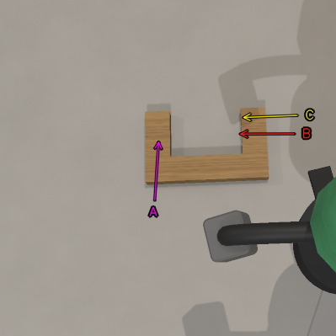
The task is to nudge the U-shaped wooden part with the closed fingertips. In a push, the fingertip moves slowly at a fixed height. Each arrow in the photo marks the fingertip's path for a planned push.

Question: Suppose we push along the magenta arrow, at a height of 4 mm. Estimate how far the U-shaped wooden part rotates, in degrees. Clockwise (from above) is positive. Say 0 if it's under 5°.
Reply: 29
